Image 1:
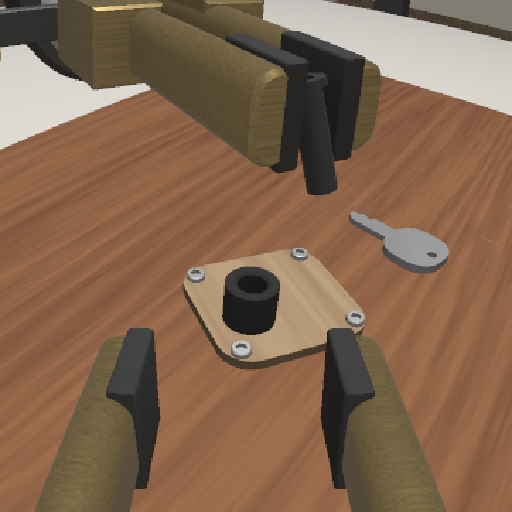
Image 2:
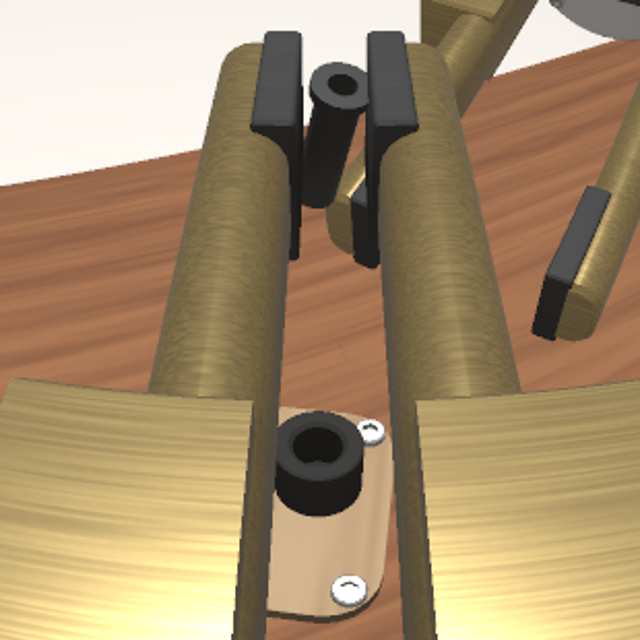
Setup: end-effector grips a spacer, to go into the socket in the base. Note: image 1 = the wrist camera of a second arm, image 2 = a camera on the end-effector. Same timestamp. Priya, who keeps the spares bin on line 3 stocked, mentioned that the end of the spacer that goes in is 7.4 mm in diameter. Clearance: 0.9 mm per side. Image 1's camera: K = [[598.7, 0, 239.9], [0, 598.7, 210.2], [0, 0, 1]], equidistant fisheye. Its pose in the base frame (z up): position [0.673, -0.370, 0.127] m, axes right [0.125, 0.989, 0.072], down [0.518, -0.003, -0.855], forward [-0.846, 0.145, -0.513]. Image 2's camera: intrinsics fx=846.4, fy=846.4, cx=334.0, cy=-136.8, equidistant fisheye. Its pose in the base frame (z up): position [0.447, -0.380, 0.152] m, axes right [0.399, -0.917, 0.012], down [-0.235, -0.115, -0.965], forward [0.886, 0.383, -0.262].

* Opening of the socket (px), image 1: [252, 282]
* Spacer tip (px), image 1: [322, 189]
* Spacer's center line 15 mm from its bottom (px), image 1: [312, 128]
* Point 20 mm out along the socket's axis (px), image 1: [258, 225]
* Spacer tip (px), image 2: [314, 192]
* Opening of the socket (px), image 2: [318, 443]
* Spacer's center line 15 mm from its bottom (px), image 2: [329, 135]
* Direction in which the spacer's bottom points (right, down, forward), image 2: [-0.17, 0.86, 0.48]
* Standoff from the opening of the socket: 43.4 mm
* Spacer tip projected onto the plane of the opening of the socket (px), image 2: [314, 355]
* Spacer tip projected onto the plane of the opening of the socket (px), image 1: [298, 326]

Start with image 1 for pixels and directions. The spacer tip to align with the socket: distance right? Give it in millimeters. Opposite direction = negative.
-14.9

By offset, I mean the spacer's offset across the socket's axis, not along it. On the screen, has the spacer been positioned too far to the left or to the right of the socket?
It has been positioned too far to the right.

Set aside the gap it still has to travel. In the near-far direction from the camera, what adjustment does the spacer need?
Move it farther from the camera.

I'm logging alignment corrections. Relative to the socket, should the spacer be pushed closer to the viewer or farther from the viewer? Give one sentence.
It should be pushed farther from the viewer.

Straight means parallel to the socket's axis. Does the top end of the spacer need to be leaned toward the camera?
Yes

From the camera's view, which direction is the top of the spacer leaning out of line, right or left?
Left
